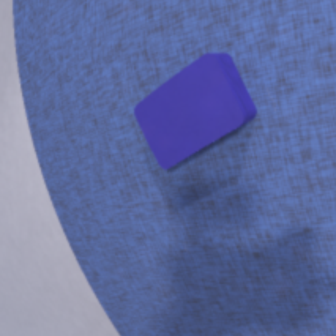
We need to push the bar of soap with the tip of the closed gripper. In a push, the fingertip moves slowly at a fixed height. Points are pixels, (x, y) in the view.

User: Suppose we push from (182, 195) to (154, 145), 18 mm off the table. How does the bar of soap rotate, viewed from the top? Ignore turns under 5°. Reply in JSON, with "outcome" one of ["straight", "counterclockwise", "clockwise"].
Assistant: {"outcome": "clockwise"}
